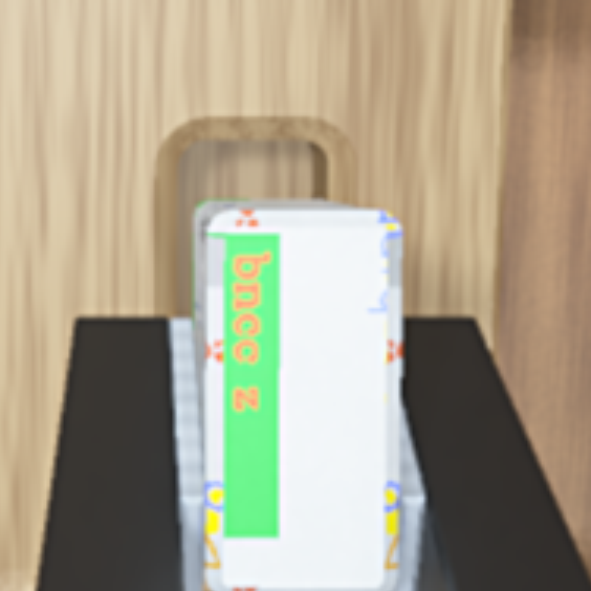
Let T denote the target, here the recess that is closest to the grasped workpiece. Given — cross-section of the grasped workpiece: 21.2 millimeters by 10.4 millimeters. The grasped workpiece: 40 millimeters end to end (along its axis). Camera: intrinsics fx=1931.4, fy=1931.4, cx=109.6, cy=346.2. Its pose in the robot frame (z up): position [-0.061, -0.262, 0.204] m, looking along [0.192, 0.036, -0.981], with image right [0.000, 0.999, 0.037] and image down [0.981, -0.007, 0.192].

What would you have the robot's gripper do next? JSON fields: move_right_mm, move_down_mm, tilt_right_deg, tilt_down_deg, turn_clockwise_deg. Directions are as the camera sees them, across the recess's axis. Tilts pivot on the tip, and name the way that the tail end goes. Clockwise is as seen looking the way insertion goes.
{"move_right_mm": 0.9, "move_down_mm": -2.0, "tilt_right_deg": 3, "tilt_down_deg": 6, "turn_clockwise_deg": 0}
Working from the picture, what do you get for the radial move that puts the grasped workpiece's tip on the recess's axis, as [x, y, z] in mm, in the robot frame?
[-2.0, 0.9, 0.0]
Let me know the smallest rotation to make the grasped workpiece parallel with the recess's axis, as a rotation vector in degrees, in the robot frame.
[-3, 6, 0]
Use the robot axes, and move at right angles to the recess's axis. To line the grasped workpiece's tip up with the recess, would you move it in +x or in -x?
-x
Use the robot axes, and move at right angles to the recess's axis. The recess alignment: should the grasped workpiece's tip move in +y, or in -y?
+y
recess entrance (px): (254, 283)
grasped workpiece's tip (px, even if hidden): (262, 341)
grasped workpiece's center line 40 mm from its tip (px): (303, 408)
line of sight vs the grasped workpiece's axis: 6°
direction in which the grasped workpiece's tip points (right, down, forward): [0.02, -0.09, 1.00]
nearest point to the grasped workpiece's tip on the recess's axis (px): (275, 314)
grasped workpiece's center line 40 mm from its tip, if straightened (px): (347, 481)
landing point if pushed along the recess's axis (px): (242, 308)
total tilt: 7°
